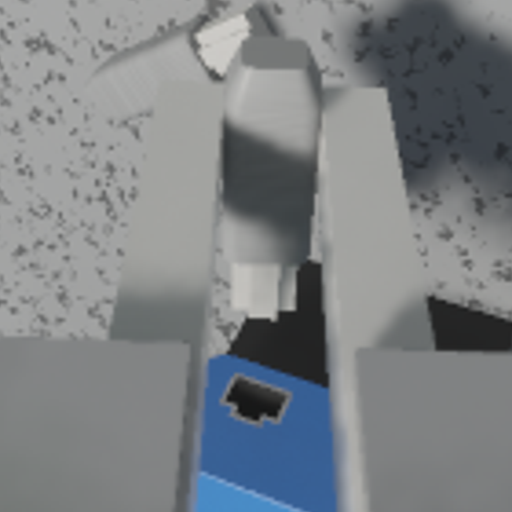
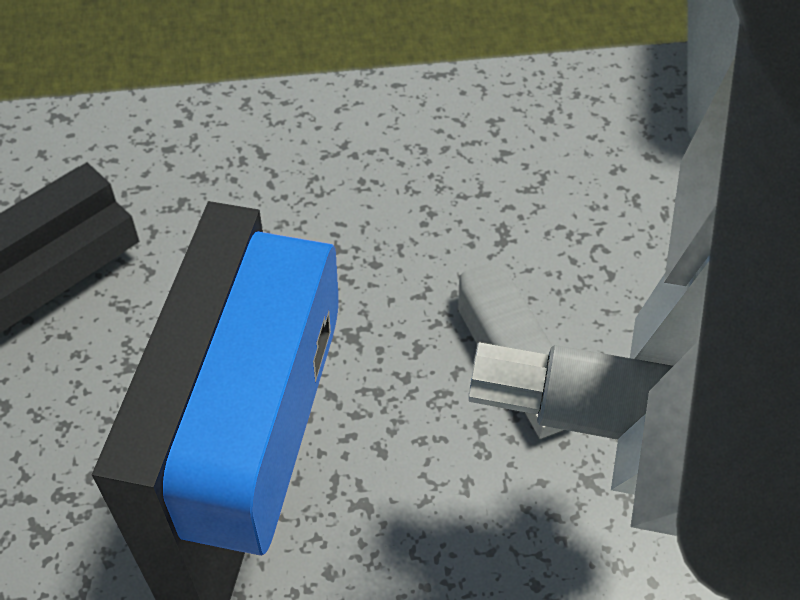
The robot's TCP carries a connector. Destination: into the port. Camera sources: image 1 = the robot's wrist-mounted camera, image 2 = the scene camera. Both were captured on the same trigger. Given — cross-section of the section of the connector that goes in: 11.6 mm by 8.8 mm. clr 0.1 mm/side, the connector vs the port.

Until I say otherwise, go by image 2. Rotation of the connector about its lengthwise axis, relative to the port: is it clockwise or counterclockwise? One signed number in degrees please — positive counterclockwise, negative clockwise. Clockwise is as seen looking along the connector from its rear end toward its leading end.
21
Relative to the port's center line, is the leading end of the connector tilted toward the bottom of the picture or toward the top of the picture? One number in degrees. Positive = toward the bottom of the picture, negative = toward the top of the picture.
0
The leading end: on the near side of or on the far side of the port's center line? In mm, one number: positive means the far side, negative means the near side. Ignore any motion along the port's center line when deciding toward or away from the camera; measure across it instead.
-3.1
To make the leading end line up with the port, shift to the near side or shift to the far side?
Far side
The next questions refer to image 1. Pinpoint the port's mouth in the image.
[256, 397]
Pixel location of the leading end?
[263, 297]
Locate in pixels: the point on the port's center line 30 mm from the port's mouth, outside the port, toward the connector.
[261, 297]
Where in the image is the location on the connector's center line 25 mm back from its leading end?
[268, 195]
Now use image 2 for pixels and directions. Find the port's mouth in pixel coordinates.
[322, 346]
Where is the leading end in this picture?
[472, 372]
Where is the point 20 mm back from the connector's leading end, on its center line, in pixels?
[567, 389]
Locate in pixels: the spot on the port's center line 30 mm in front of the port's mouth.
[458, 370]
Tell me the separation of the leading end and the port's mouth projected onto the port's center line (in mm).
33.2 mm
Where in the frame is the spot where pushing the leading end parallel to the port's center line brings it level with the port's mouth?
[319, 344]
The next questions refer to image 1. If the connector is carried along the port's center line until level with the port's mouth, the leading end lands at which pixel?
[257, 410]
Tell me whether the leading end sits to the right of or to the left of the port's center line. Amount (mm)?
Right, 0.4 mm
